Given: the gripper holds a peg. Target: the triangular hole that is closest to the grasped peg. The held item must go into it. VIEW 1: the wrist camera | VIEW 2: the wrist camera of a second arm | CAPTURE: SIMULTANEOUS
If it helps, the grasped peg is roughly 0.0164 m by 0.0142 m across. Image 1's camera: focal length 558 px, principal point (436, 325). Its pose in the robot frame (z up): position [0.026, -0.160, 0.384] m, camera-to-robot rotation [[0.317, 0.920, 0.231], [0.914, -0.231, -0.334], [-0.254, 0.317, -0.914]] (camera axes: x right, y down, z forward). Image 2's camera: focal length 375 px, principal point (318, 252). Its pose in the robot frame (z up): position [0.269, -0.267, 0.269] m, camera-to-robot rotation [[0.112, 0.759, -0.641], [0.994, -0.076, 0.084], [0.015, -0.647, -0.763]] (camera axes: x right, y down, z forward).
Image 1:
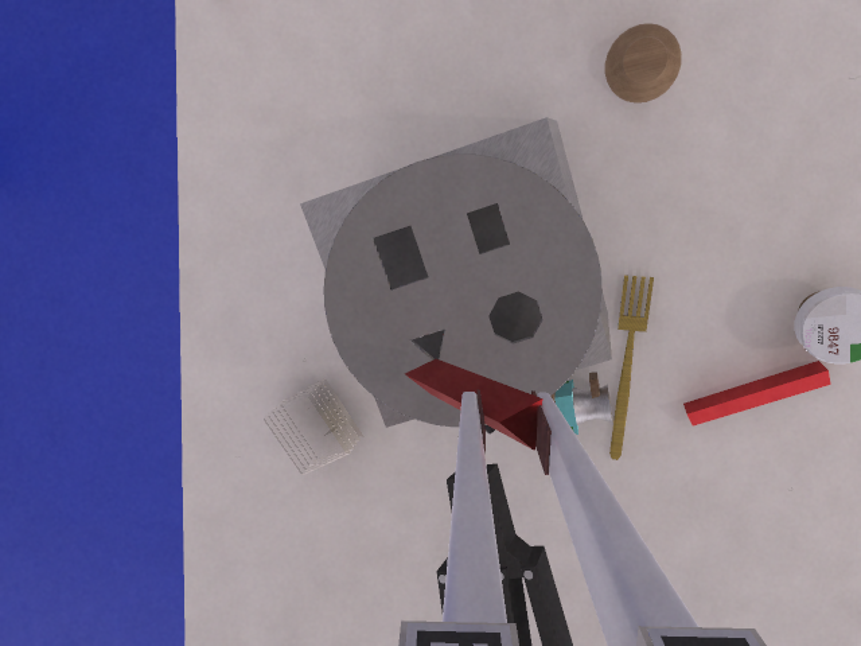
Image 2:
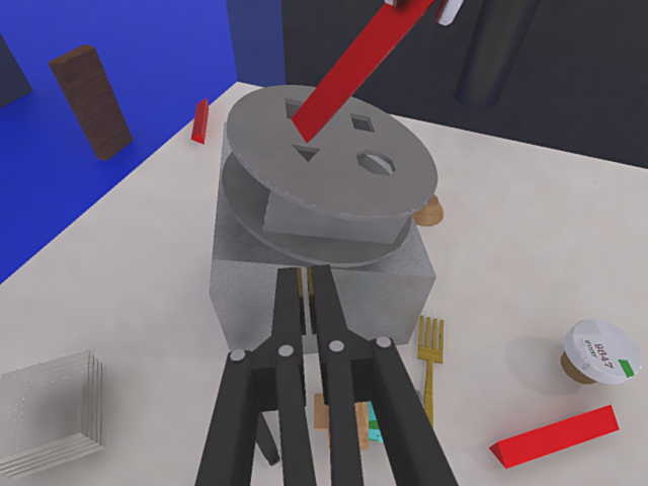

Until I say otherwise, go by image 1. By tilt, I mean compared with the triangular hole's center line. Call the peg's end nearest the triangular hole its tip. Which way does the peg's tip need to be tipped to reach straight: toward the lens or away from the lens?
Toward the lens, by 12°.
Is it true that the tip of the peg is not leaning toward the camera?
Yes
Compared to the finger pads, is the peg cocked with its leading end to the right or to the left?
left
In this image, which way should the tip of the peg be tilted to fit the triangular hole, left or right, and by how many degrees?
Right, 23 degrees
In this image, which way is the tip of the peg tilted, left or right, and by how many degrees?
Left, 23 degrees
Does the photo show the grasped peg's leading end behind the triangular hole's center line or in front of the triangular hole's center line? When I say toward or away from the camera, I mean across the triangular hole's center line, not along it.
behind
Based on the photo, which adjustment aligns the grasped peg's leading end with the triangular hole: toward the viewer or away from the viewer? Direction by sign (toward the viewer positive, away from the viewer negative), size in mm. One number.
10.1
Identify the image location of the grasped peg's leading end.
(423, 375)
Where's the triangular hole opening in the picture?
(430, 344)
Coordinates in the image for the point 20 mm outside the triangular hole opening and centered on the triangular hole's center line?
(429, 357)
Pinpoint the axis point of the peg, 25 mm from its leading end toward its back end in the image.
(446, 386)
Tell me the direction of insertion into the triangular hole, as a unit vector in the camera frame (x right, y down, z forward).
[0.02, -0.25, 0.97]
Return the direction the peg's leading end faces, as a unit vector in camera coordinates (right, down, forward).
[-0.38, -0.09, 0.92]
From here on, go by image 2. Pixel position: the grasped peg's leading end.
(304, 132)
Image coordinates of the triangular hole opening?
(306, 150)
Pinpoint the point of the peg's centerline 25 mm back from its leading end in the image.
(337, 94)
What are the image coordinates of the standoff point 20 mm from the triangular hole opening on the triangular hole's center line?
(315, 118)
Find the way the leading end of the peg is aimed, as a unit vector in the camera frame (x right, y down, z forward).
[-0.64, 0.55, 0.53]
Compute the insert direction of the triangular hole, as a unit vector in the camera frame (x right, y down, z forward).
[-0.26, 0.65, 0.72]
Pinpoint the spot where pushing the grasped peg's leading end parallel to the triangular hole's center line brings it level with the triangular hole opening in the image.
(297, 158)
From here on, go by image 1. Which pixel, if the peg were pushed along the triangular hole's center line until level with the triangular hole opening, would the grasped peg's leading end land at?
(425, 364)
